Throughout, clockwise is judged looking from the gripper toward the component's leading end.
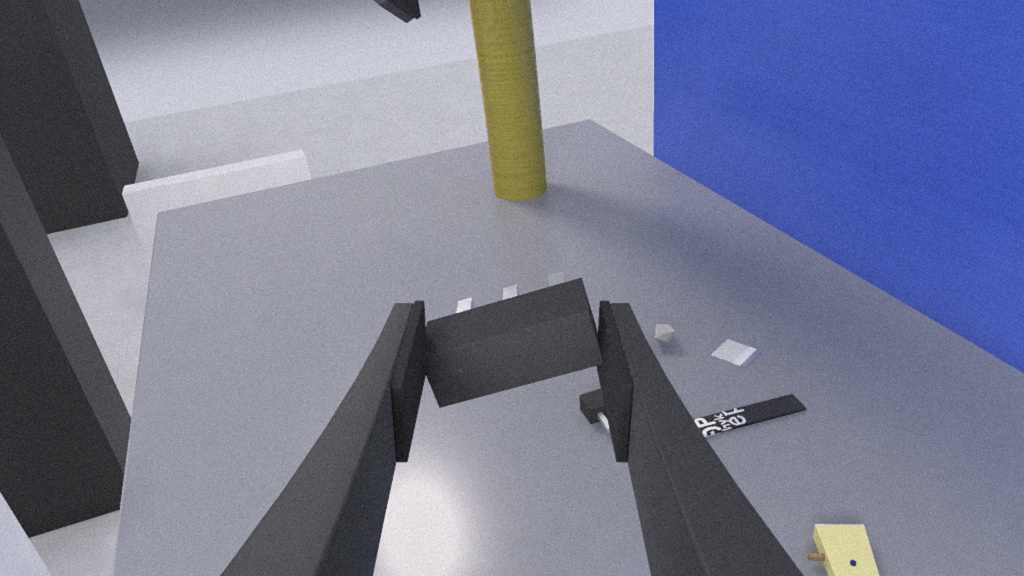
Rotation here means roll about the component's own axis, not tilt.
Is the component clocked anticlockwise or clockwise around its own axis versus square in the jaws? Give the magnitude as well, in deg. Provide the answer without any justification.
Anticlockwise, 17°
